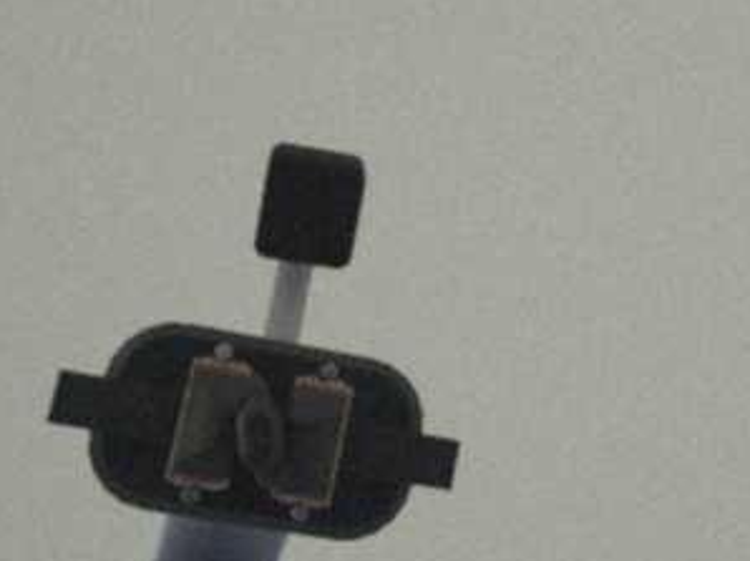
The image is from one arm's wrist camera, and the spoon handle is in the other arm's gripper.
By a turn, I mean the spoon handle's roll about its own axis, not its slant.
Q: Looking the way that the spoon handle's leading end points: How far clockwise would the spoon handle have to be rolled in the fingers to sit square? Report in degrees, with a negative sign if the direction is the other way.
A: -17

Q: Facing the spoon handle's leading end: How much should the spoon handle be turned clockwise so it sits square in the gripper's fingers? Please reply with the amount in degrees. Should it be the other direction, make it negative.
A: 17
